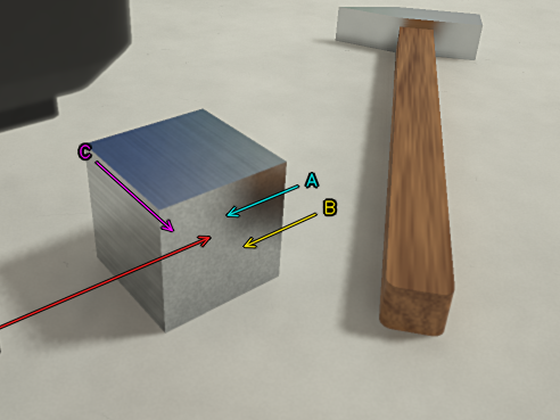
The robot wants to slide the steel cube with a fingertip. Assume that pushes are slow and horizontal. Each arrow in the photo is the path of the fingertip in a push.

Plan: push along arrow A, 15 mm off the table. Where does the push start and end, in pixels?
From [297, 186] to [228, 215]

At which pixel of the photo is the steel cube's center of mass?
[185, 212]

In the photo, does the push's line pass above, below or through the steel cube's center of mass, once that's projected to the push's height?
Through it

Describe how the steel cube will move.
It slides along with almost no turn.
